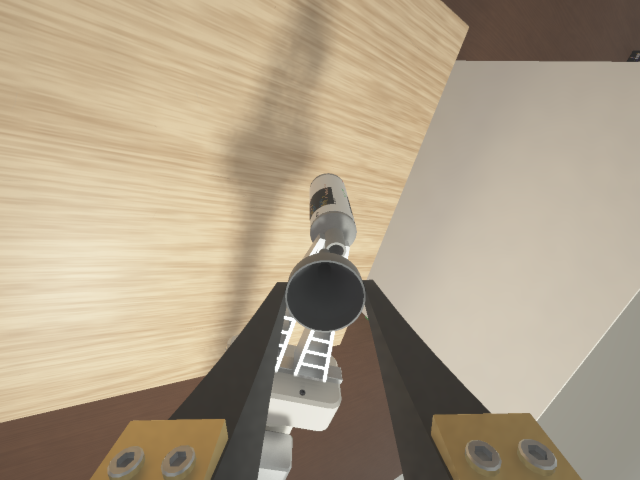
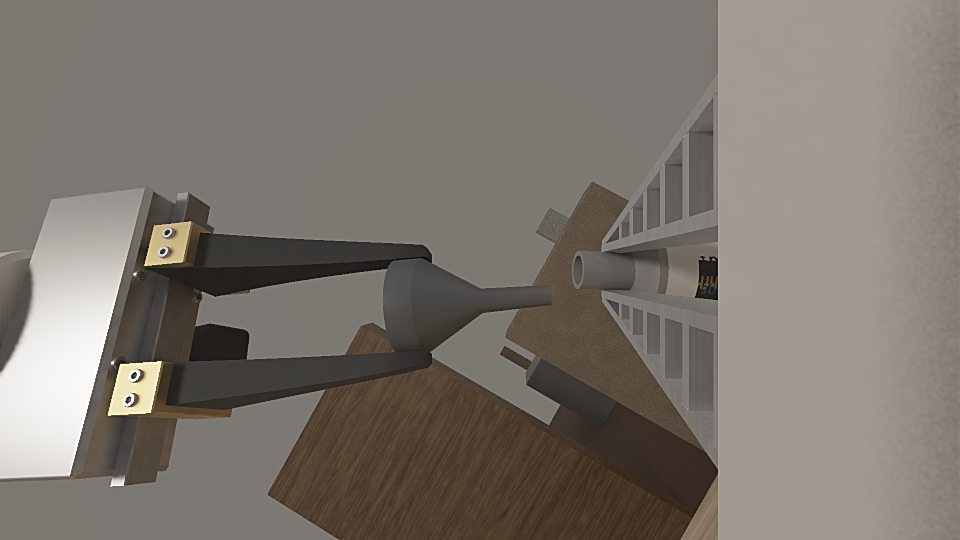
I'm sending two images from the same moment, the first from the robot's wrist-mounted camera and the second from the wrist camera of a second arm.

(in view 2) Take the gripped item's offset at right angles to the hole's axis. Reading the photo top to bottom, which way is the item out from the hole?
Toward the bottom

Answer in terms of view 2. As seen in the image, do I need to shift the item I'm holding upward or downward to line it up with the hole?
upward
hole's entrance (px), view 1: [335, 251]
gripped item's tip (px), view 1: [324, 253]

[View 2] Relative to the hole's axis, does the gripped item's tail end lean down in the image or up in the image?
down
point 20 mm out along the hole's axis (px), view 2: [523, 268]

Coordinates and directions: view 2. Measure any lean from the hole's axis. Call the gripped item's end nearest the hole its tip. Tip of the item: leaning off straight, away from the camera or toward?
Toward

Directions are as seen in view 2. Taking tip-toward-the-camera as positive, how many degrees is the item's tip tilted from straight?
14 degrees
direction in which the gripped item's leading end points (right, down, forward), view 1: [0.00, -0.30, 0.95]
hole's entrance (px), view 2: [577, 270]
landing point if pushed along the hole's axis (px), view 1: [323, 245]
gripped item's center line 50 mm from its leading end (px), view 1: [325, 290]
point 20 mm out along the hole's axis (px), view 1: [338, 270]
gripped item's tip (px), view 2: [550, 295]
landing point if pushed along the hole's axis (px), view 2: [575, 295]
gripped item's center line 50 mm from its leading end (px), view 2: [418, 306]

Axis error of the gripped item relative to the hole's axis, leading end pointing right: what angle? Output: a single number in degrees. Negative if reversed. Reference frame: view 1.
1
